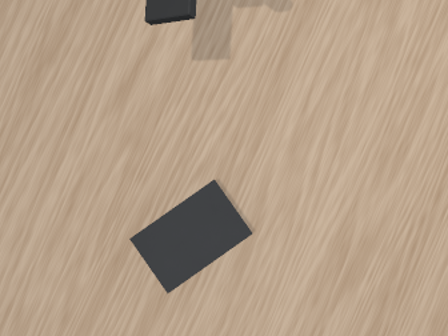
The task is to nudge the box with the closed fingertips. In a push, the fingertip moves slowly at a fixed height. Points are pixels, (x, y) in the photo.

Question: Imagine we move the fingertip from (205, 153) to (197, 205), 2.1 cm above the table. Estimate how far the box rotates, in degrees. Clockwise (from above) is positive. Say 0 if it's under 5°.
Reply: 17
